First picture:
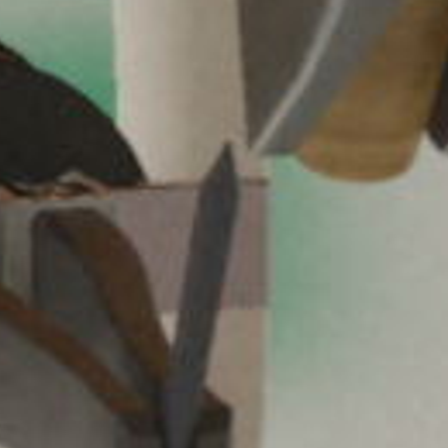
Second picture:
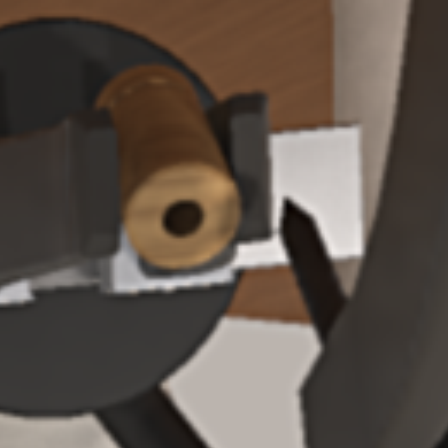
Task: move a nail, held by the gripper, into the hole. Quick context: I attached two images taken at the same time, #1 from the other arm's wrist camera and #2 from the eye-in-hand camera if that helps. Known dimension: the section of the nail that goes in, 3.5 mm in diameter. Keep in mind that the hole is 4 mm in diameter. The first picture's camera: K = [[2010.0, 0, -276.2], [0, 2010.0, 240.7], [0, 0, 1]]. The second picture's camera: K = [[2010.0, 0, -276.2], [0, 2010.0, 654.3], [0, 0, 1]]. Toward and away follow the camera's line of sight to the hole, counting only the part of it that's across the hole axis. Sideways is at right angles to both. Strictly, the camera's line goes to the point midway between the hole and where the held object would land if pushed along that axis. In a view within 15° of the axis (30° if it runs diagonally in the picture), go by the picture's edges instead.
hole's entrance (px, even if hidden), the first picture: x=348, y=143
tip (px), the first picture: x=228, y=143
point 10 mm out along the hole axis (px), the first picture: x=324, y=233
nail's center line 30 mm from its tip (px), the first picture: x=181, y=406
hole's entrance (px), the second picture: x=183, y=218
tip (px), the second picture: x=285, y=199
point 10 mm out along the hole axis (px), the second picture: x=201, y=269
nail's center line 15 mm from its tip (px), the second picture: x=320, y=286
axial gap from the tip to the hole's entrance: 1.5 mm
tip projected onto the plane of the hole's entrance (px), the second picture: x=282, y=191
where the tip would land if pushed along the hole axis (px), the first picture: x=231, y=129
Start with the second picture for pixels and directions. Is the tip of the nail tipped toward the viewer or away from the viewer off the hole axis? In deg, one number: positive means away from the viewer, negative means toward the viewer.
-3
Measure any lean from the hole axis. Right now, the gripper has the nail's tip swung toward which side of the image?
Right
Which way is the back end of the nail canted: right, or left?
It's canted left.
